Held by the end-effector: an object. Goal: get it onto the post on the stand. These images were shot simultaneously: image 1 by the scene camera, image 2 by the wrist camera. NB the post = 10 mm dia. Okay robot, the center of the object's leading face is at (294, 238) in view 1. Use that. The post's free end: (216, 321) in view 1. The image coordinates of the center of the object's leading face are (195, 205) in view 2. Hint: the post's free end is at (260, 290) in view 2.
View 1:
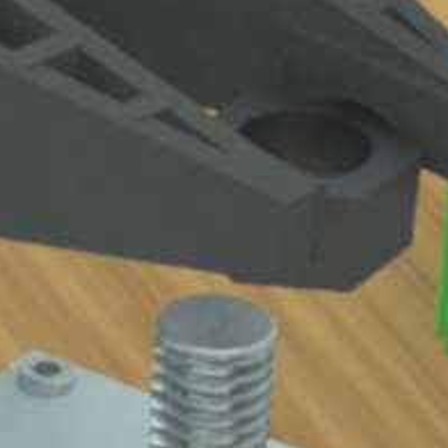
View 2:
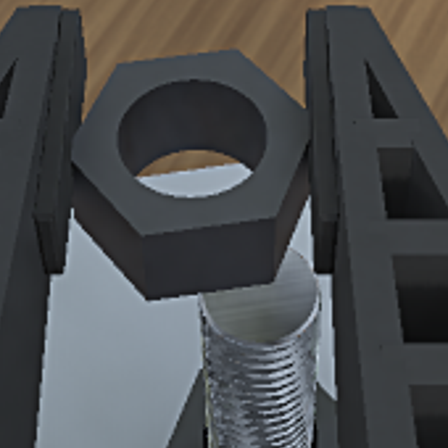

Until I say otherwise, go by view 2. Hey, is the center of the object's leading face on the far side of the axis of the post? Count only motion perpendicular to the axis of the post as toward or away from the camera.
Yes

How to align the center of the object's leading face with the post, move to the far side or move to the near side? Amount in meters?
Near side, 0.0034 m

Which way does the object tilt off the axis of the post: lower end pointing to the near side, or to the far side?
Near side

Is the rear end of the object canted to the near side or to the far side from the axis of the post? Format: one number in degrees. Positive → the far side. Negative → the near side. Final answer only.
+1.6

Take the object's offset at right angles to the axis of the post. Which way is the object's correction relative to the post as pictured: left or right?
Right
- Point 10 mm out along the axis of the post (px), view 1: (223, 210)
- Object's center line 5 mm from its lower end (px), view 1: (299, 183)
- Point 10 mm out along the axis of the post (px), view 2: (259, 218)
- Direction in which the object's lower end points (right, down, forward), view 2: [0.00, 0.71, 0.70]
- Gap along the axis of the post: 0.0070 m
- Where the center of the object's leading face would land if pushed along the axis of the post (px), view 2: (198, 255)
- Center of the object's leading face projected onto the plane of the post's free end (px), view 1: (288, 315)
